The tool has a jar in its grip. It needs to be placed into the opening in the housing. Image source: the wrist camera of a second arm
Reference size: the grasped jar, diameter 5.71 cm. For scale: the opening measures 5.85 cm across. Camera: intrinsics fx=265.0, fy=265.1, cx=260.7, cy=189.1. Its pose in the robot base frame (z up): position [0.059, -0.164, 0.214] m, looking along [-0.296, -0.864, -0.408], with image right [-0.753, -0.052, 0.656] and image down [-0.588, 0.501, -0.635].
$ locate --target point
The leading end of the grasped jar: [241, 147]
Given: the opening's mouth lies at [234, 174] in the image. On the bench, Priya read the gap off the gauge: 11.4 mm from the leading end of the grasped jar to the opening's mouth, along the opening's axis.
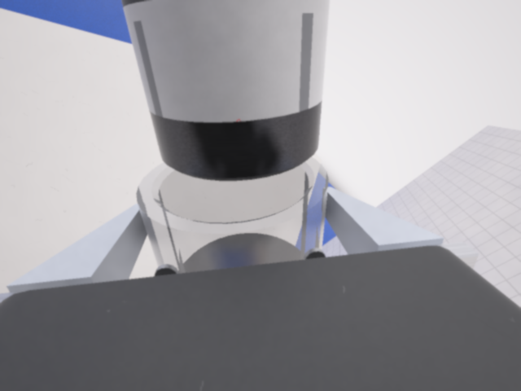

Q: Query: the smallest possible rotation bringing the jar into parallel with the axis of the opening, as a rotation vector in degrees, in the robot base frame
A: [1, 0, 0]
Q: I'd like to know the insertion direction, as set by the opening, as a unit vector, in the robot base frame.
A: [-0.69, 0.00, -0.73]
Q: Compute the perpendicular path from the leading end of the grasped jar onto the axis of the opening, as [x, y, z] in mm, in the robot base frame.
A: [2.5, 0.4, -2.4]
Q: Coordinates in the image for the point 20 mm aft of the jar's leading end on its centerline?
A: [236, 91]
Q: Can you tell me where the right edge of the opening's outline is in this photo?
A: [306, 168]
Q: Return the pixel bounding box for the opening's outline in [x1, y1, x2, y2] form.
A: [157, 147, 309, 218]
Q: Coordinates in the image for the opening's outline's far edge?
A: [232, 148]
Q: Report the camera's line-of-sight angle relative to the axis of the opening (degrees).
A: 63.7
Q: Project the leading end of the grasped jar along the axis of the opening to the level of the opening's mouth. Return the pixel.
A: [243, 174]
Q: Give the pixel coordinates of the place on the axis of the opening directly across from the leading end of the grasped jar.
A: [231, 147]
